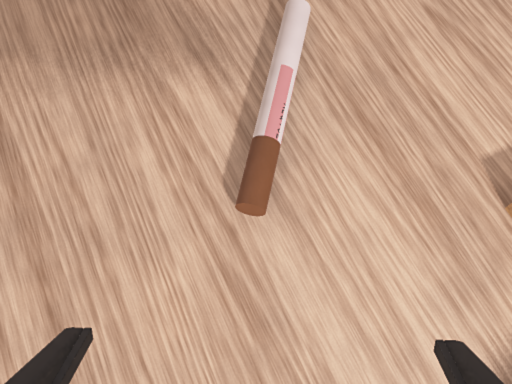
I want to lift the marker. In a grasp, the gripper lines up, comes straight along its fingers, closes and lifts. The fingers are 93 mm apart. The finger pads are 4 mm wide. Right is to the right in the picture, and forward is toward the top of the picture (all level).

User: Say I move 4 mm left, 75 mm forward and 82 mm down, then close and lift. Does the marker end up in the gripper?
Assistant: No

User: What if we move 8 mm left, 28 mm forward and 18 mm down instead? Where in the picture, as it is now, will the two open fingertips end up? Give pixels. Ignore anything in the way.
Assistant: (99, 253) and (378, 261)

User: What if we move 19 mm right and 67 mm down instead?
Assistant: (192, 352) and (423, 360)

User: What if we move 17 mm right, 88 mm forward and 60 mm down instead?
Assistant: (198, 154) and (397, 159)

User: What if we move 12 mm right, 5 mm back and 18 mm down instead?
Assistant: (151, 355) and (457, 366)

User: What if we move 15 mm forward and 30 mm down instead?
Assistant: (127, 300) and (397, 309)

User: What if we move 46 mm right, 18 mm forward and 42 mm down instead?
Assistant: (259, 296) and (511, 305)
